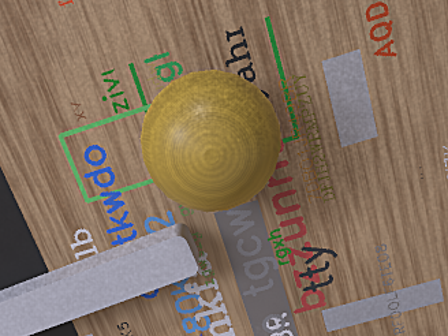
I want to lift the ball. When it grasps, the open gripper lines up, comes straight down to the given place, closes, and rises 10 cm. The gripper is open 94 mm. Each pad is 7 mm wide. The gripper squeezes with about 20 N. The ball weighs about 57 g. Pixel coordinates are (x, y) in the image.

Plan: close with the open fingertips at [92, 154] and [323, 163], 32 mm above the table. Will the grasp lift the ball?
Yes
